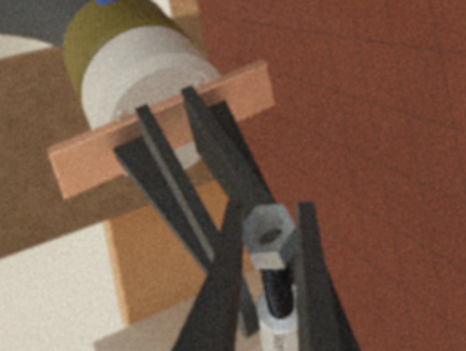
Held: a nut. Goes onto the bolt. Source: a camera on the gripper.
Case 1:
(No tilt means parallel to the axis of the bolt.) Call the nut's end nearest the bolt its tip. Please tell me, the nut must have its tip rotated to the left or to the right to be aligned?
To the left.
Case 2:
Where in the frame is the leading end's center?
x=273, y=244
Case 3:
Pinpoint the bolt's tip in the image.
x=273, y=256
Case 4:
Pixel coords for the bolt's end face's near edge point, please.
x=275, y=270
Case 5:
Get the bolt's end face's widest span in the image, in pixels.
31 px
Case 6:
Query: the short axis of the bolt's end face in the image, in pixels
28 px
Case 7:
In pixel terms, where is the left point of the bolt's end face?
x=258, y=259
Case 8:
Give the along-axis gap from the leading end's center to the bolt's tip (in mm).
3 mm
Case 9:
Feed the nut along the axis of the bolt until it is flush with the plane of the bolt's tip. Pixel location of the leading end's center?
x=274, y=250
